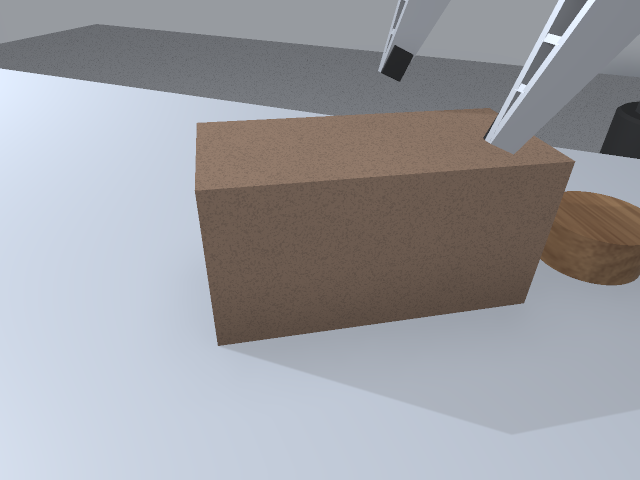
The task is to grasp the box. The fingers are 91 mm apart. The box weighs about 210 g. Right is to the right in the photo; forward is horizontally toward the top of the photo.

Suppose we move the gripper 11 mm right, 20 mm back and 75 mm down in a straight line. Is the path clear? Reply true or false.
false
